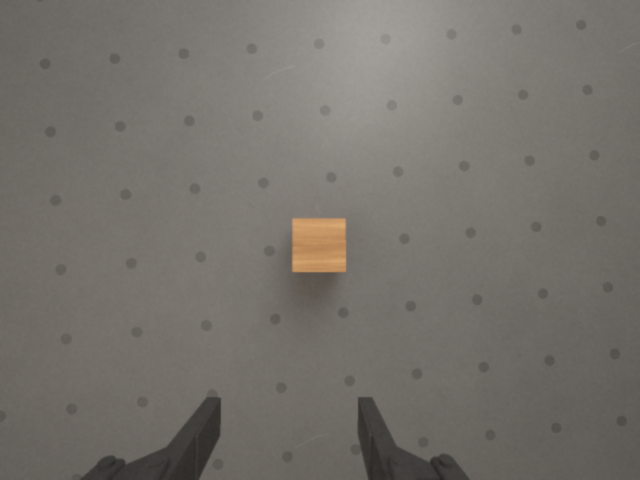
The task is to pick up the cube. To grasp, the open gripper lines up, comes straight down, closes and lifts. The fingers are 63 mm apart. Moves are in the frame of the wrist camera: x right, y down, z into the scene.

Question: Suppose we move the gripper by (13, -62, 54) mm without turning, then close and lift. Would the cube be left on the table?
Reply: No.
